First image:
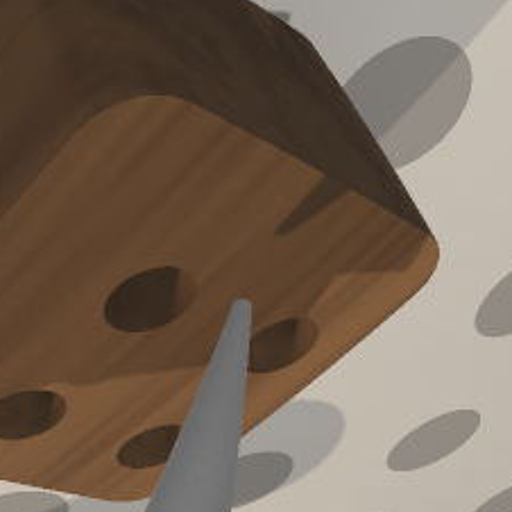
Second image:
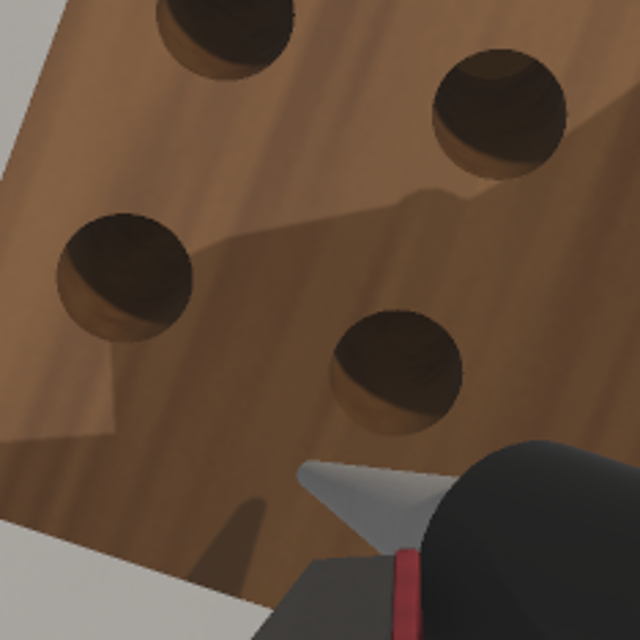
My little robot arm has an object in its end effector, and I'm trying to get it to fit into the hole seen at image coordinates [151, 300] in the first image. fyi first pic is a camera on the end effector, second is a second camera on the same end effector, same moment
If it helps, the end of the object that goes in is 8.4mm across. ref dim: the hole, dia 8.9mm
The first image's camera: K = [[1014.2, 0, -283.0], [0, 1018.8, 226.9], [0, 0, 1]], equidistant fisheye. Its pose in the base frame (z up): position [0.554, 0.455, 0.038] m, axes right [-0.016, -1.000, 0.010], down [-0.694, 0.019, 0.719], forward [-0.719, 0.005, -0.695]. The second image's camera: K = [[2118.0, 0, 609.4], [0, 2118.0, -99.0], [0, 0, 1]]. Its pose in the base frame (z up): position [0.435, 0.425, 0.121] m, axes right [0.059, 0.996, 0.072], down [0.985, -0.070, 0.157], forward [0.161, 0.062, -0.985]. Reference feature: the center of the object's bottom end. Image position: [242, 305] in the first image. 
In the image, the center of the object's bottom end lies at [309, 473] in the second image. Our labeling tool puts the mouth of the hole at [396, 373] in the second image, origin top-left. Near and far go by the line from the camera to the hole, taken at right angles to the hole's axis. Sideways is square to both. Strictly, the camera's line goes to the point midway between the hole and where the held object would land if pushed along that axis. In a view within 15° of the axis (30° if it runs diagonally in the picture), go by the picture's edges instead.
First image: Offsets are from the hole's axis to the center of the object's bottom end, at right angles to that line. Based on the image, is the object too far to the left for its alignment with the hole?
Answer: No
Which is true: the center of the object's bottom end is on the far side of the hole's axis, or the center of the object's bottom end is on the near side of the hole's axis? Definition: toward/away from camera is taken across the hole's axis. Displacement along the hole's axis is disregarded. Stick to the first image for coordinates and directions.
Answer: Near side
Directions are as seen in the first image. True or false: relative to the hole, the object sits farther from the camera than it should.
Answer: False
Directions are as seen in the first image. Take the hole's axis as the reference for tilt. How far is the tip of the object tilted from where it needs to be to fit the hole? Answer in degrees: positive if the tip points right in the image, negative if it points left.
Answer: +29°
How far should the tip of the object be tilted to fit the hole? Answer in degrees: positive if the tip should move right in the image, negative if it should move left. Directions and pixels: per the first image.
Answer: -29°
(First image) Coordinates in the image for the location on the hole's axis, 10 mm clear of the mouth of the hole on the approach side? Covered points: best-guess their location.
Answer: [183, 393]
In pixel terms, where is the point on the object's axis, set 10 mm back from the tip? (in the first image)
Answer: [218, 405]
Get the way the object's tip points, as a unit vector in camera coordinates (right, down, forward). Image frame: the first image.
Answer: [0.46, -0.74, 0.49]
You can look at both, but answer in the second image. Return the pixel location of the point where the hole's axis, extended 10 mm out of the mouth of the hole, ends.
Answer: [391, 433]
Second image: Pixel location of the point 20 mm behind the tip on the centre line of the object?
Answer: [451, 535]
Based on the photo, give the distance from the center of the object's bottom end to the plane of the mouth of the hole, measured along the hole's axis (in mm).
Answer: 4.6
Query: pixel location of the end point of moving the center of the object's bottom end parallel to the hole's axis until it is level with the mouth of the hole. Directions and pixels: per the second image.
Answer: [313, 444]
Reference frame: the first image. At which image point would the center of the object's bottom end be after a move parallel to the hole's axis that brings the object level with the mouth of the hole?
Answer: [225, 263]
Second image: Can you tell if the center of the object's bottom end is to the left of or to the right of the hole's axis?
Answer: Left
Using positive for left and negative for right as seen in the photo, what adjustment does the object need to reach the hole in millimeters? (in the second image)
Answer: -4.9 mm
